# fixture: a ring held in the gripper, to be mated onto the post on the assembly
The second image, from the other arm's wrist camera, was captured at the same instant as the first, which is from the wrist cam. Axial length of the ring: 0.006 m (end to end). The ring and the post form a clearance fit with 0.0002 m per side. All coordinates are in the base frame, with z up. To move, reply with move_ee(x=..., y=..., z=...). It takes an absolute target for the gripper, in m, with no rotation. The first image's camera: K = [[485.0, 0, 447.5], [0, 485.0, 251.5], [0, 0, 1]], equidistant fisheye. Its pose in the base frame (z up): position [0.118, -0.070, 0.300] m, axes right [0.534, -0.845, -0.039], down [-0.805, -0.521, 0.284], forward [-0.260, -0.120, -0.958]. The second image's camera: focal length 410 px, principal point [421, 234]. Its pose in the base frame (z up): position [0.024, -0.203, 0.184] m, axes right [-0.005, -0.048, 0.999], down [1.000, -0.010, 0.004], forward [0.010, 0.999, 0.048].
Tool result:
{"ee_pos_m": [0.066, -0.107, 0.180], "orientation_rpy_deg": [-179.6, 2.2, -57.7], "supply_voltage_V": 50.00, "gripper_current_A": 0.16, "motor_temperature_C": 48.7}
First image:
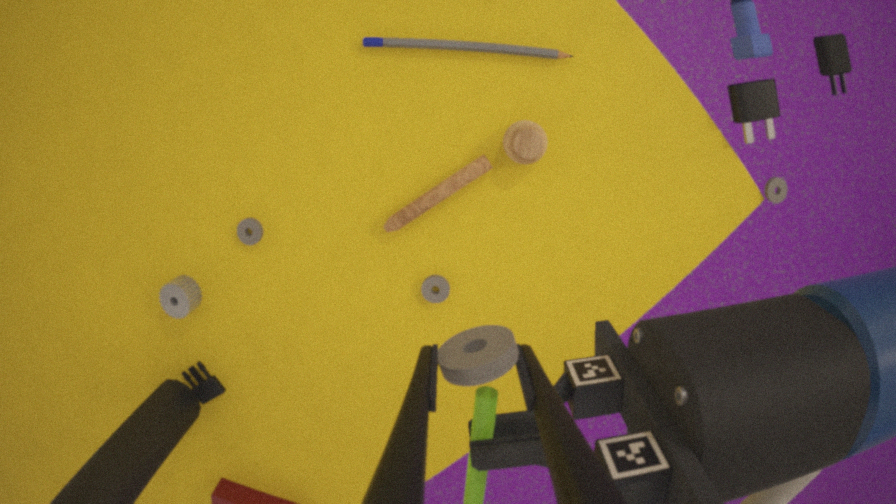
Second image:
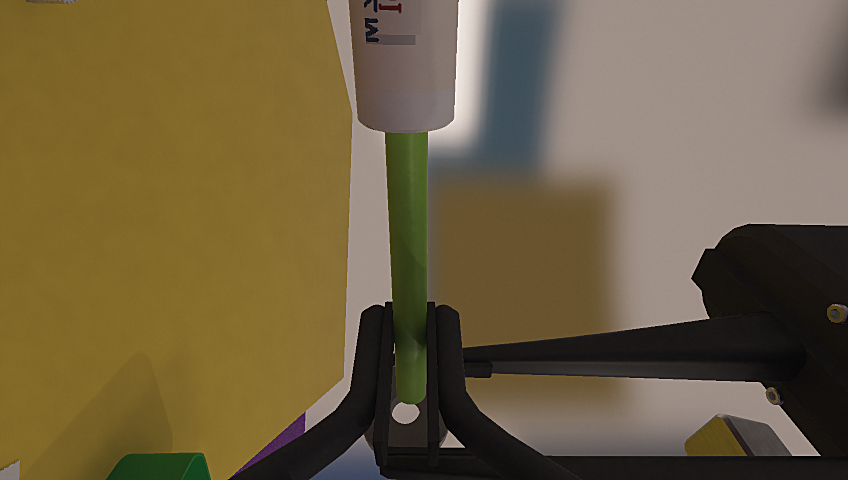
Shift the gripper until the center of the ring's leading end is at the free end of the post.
move_ee(x=0.060, y=-0.113, z=0.181)
